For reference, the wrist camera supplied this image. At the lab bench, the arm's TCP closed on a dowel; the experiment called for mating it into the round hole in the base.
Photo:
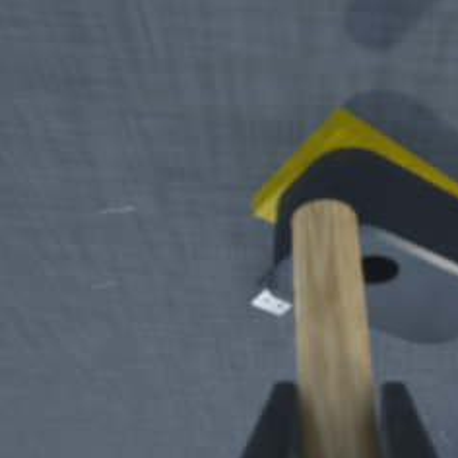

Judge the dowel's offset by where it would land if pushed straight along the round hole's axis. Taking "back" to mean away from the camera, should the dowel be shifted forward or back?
back

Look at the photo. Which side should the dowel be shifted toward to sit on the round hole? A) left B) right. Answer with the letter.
B

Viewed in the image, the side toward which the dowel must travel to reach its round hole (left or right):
Right

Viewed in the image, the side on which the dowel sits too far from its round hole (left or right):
Left

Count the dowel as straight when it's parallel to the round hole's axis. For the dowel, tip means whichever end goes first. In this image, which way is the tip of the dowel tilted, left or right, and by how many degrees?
Left, 4 degrees

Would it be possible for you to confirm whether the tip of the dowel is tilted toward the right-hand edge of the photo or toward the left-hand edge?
It is tilted toward the left-hand edge.
